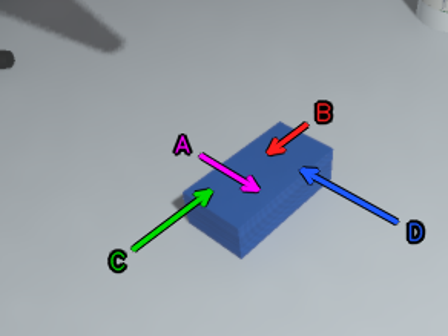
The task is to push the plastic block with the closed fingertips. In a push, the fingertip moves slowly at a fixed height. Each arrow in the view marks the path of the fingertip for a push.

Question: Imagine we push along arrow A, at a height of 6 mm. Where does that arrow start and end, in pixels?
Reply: From (201, 156) to (256, 189)

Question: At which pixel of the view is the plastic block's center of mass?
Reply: (262, 185)

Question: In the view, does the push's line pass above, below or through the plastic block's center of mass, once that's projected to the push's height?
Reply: Through it

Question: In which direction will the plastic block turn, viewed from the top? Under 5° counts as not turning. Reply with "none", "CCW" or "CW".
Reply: none
